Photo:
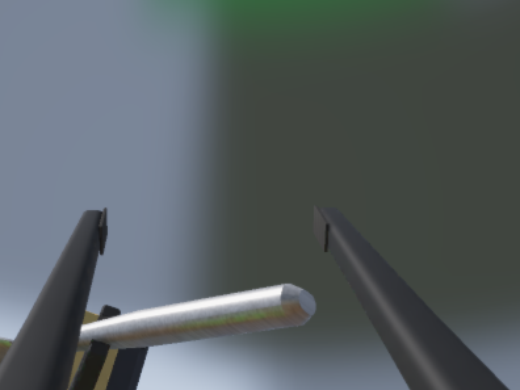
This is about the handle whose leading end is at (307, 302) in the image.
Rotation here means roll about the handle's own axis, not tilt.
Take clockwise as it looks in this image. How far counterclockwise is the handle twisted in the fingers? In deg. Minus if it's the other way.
+5
